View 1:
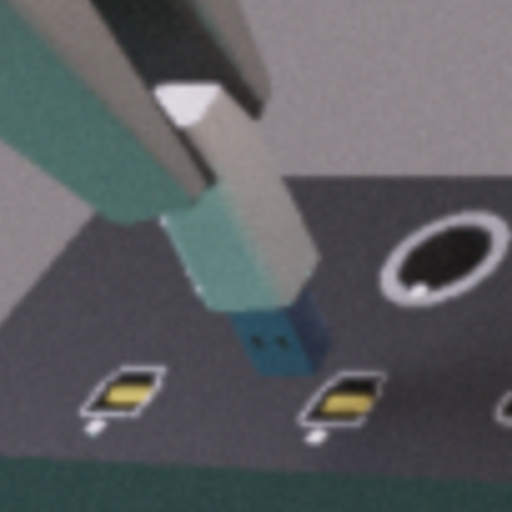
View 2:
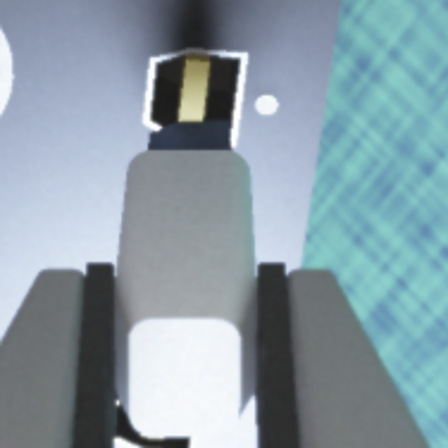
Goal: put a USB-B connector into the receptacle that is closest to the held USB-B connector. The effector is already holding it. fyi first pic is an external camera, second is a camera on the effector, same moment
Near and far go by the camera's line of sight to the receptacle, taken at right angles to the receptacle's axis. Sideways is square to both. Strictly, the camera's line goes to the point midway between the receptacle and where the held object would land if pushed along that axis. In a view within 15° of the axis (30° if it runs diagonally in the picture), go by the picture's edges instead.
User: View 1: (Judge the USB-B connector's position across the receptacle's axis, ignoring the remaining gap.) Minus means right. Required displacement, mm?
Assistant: -2 mm
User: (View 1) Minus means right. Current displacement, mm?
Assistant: 2 mm
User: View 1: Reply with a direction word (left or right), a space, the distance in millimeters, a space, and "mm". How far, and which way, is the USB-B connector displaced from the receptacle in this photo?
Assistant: left 2 mm
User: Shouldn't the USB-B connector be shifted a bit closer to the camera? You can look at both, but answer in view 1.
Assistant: Yes
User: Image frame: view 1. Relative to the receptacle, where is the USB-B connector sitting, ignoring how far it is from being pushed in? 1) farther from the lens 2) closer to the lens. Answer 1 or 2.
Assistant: 1
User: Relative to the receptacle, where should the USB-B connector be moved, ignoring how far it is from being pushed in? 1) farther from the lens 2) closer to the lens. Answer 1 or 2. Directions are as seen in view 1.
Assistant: 2
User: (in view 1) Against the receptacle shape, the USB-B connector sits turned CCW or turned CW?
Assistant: CCW
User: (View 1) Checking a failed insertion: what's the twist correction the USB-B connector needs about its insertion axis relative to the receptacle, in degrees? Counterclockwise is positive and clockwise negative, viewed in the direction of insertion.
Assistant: -6°
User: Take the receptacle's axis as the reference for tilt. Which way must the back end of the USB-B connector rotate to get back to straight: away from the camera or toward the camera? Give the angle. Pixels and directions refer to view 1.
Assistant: Away from the camera, 2°
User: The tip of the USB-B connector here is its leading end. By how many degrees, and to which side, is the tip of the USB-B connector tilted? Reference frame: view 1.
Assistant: 3° to the left
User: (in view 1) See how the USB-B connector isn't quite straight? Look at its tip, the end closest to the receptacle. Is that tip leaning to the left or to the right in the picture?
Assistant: Left
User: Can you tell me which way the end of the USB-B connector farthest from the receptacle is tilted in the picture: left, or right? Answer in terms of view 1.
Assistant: Right
